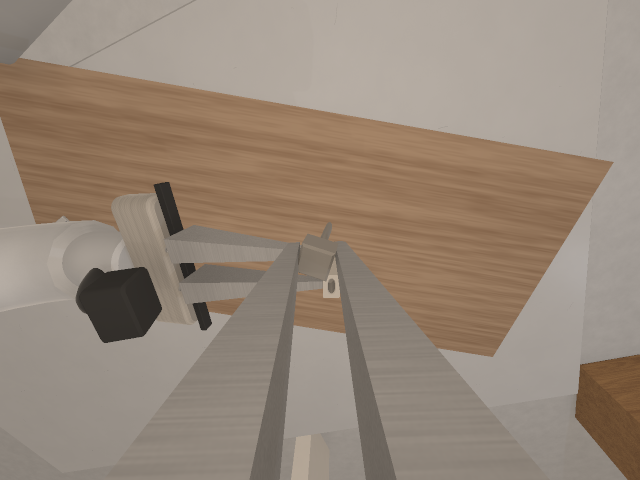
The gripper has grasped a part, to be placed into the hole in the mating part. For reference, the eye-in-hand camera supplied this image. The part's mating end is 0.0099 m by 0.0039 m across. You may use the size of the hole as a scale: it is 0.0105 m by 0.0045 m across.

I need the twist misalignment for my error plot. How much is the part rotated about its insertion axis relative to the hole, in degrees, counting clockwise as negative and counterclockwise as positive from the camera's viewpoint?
-15.9°
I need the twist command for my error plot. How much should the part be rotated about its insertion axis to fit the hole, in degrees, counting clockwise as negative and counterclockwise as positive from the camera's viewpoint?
15.9°
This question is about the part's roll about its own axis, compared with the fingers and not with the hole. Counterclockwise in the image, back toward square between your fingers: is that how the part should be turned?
Yes
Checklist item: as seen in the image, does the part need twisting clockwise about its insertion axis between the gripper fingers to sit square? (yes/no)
No
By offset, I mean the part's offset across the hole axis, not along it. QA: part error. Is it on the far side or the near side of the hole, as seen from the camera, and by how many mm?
Near side, 38 mm
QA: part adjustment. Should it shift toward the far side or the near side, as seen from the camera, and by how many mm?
Far side, 38 mm
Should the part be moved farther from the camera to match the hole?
Yes
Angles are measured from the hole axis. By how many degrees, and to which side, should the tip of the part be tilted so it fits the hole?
11.4° to the left
